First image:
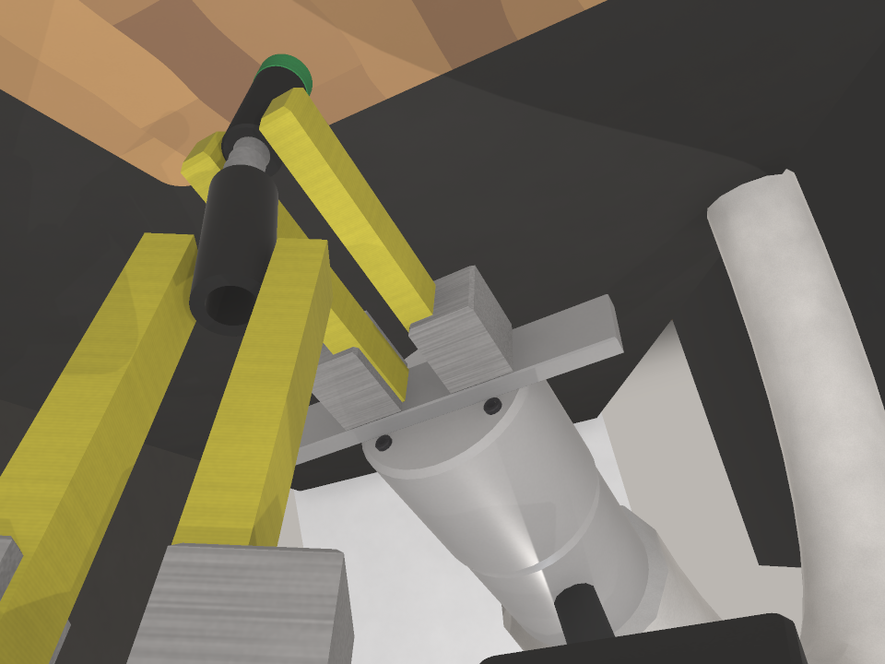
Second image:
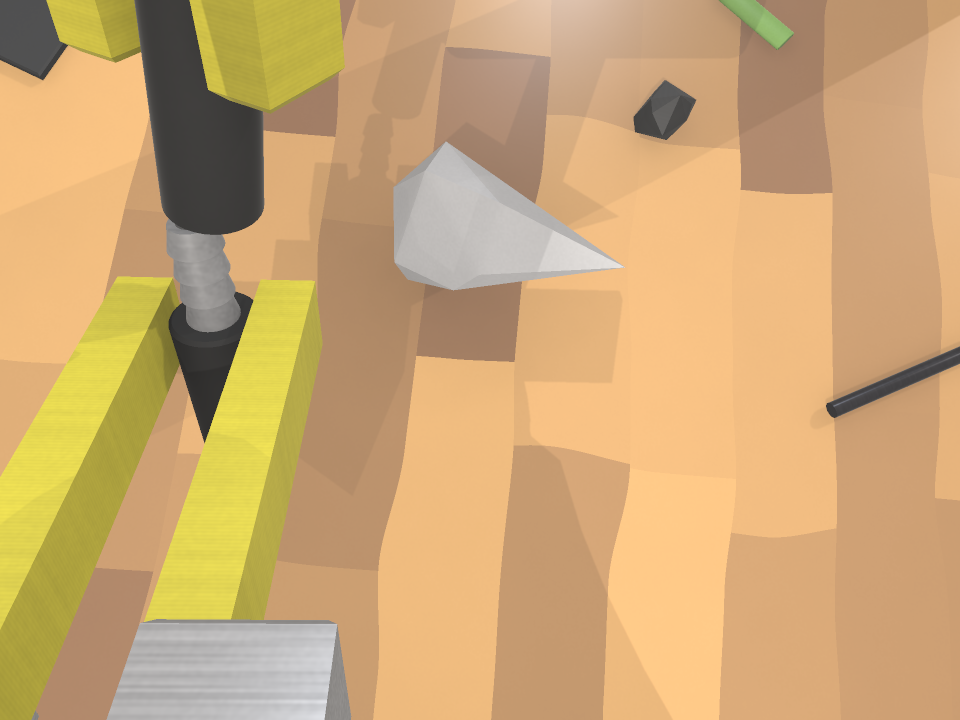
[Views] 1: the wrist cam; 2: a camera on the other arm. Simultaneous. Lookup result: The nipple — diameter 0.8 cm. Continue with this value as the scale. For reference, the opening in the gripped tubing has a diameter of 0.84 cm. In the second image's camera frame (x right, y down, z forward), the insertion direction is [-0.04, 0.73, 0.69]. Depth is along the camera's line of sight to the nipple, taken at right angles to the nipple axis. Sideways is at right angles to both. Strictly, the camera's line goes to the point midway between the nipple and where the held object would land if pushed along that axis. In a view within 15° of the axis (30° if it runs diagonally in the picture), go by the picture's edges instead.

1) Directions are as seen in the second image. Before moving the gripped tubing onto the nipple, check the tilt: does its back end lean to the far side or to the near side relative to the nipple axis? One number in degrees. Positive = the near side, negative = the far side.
8
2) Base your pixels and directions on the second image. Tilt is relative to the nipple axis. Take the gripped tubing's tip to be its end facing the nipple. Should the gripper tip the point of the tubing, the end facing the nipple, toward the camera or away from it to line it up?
Toward the camera
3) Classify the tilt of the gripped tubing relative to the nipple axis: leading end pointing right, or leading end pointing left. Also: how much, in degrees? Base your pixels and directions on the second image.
7° left
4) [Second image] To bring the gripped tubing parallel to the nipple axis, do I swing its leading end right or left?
Right
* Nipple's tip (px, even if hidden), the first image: [232, 194]
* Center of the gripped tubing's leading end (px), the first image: [244, 193]
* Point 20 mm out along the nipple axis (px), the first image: [205, 252]
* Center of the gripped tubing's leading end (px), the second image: [213, 204]
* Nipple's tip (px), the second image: [189, 221]
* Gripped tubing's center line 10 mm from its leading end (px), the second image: [209, 141]
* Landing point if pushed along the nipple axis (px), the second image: [217, 222]
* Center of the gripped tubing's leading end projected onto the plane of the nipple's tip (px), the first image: [247, 186]
